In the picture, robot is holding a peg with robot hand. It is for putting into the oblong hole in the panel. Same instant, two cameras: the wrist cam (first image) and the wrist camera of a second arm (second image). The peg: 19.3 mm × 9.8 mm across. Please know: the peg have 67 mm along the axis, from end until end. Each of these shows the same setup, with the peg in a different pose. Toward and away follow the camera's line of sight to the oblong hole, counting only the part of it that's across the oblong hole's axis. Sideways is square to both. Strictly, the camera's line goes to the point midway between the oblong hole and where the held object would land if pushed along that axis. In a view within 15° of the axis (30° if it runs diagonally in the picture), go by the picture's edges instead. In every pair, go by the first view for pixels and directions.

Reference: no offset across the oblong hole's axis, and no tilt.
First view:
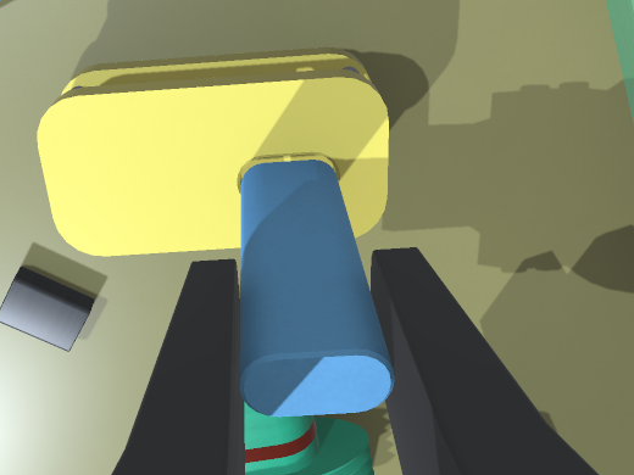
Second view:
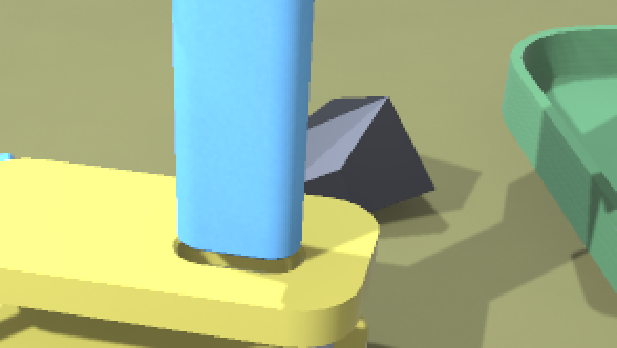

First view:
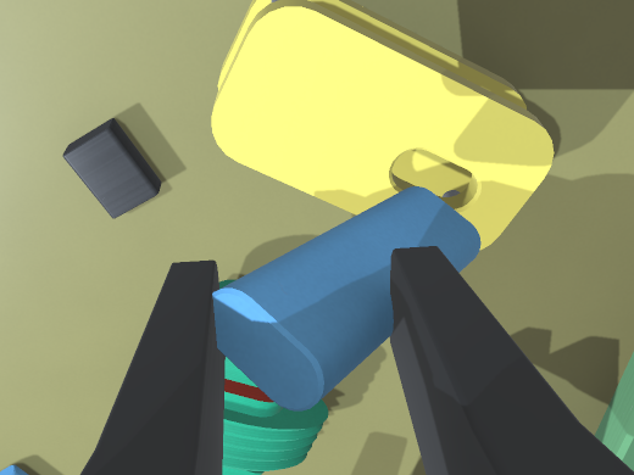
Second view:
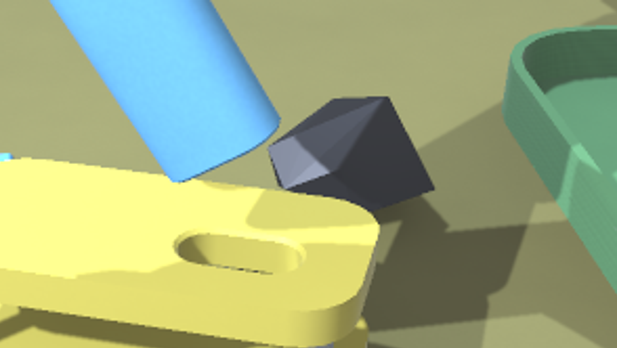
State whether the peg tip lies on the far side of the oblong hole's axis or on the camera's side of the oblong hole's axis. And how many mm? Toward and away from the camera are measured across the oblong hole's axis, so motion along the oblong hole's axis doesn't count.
0 mm
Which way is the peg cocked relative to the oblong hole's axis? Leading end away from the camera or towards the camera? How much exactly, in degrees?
away, 25 degrees
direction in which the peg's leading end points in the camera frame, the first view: [0.54, -0.29, 0.79]
